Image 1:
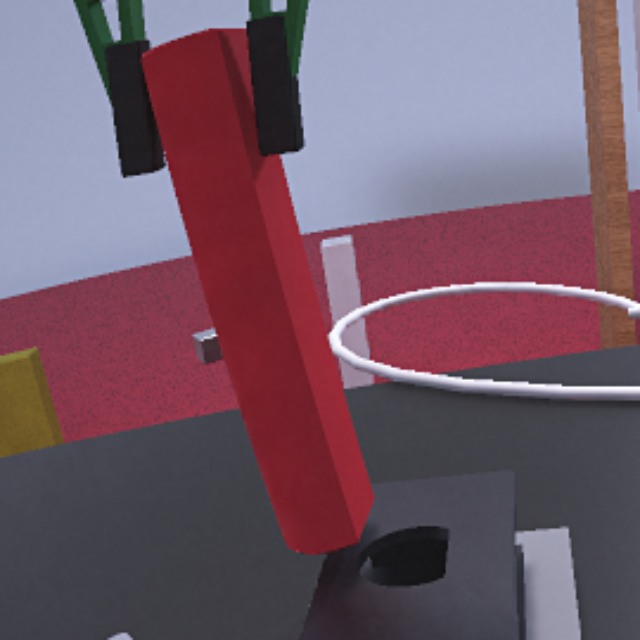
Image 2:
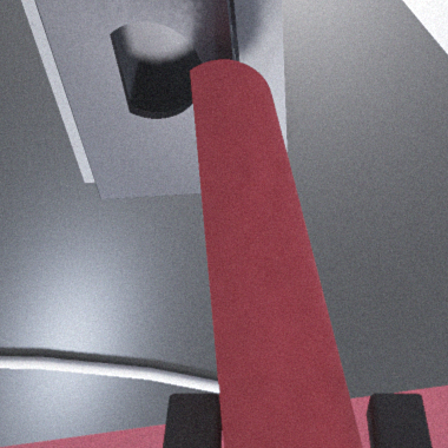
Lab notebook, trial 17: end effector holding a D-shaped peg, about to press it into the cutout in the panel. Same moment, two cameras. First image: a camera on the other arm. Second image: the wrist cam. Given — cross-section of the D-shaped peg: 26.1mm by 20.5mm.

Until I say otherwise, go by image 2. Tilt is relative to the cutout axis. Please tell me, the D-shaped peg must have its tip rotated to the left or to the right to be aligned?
To the right.
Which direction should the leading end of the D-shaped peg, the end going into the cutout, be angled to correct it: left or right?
right
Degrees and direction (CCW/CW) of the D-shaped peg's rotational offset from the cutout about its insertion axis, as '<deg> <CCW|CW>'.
3 CW
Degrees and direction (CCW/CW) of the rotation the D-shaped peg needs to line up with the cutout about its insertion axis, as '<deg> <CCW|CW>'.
3 CCW
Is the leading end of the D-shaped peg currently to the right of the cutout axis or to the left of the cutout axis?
Right
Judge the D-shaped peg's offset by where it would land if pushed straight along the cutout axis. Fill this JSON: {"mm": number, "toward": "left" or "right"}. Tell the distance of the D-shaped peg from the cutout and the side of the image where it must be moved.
{"mm": 19.2, "toward": "left"}
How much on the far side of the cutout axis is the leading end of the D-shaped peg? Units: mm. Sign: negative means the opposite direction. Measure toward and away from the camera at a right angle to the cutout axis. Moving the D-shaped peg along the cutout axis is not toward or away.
2.4
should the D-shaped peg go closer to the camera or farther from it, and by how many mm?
closer to the camera, 2.4 mm
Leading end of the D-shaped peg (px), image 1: (338, 527)
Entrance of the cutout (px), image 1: (413, 555)
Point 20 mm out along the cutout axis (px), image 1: (399, 476)
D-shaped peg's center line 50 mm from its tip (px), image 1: (276, 327)
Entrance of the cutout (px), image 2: (150, 73)
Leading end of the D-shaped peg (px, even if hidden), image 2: (222, 104)
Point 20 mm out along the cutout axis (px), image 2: (141, 116)
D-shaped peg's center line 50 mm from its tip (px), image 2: (242, 238)
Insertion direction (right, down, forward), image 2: [-0.03, -0.73, 0.69]
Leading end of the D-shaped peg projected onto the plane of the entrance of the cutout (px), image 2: (223, 94)
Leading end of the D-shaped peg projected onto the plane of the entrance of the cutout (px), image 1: (342, 546)
